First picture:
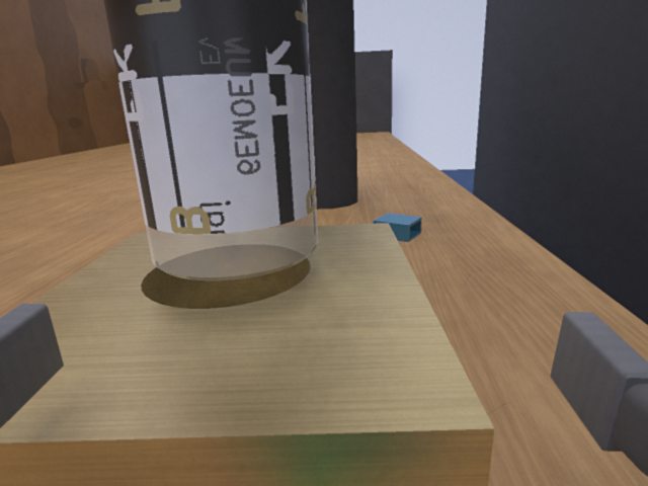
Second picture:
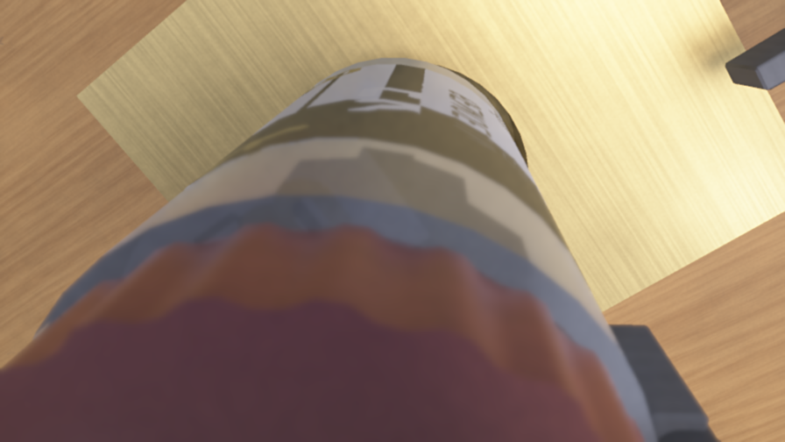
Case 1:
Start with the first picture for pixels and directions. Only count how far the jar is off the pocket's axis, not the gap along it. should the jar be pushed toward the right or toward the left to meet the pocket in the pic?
toward the left
